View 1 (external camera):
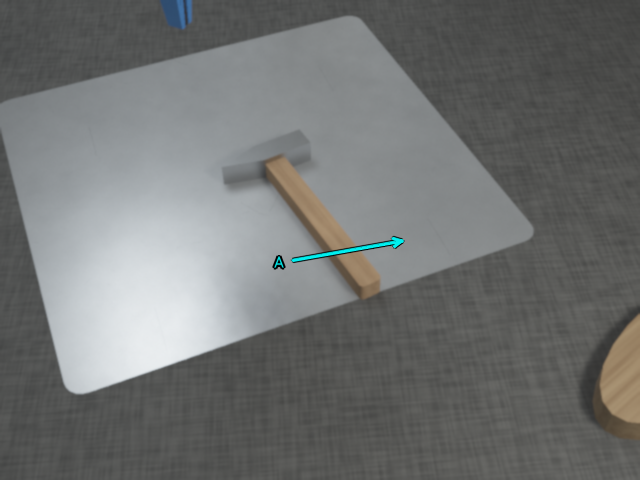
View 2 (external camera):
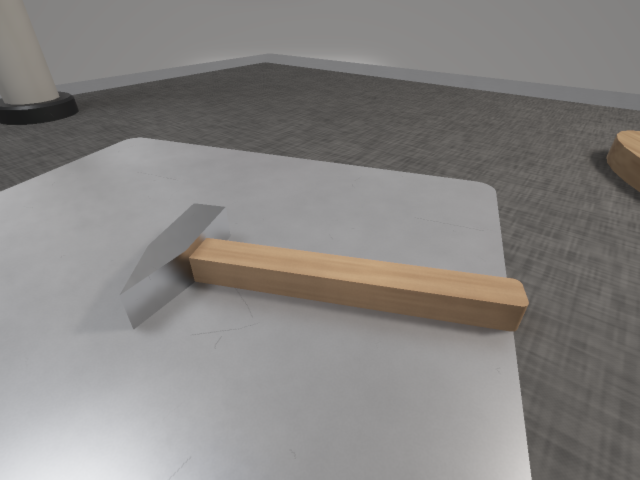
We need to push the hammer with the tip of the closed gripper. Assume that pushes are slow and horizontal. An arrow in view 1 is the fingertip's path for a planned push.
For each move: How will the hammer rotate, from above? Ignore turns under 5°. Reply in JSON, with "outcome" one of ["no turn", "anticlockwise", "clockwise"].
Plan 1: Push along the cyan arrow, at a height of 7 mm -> {"outcome": "anticlockwise"}
